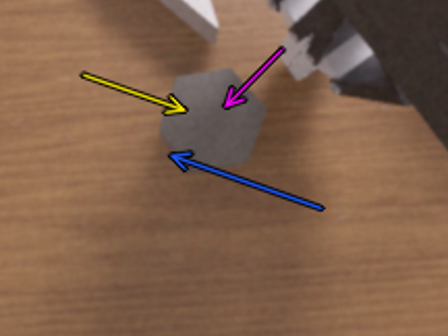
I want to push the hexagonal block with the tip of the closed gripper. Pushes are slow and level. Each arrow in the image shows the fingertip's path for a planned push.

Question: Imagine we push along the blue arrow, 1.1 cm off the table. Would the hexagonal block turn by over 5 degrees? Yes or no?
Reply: Yes

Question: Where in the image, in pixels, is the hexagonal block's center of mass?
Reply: (210, 122)

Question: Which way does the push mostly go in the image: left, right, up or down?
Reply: left

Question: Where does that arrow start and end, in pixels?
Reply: From (321, 208) to (172, 156)
